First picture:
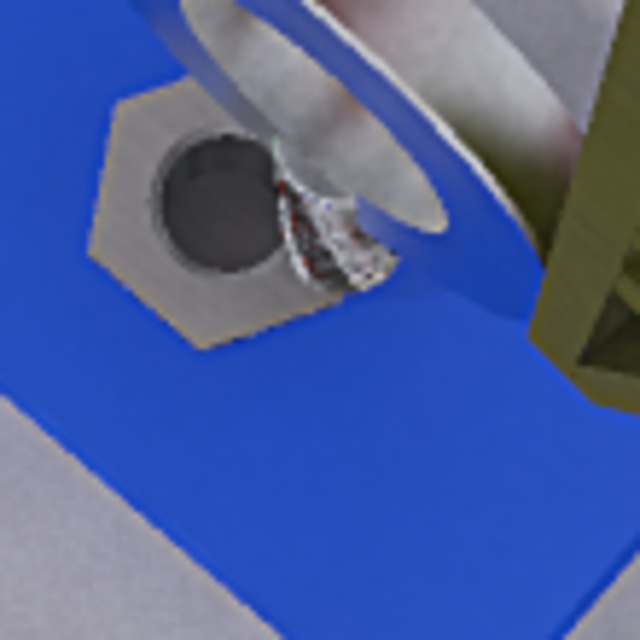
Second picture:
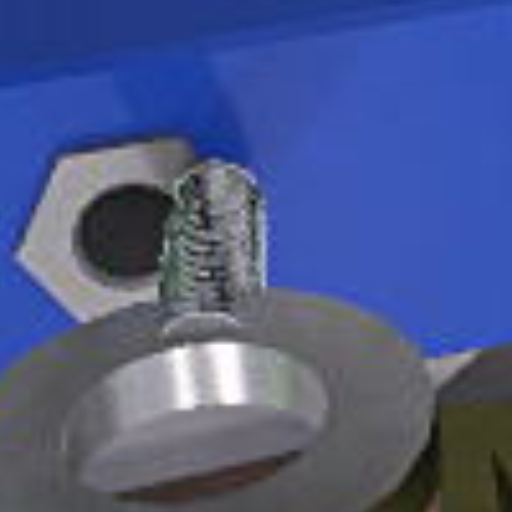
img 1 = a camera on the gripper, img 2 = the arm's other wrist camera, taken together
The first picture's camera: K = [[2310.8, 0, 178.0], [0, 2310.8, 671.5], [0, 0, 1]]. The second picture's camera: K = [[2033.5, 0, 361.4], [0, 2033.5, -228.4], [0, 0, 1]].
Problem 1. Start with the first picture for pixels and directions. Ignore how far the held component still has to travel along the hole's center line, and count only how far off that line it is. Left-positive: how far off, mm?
-7.5 mm
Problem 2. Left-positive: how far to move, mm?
7.5 mm
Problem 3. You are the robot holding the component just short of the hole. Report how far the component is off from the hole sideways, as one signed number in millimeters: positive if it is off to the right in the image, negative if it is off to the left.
+7.5 mm
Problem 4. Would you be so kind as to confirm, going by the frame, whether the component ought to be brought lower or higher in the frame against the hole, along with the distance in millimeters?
Higher, 2.4 mm
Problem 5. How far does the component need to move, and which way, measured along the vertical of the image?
2.4 mm toward the top
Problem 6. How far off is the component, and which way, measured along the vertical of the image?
2.4 mm toward the bottom
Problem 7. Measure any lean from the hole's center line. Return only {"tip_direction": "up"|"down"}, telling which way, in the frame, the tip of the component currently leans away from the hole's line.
{"tip_direction": "down"}
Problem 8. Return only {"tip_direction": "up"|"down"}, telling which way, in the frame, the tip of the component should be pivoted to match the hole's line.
{"tip_direction": "up"}
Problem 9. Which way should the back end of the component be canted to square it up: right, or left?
It should be canted right.
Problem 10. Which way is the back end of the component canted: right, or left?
It's canted left.
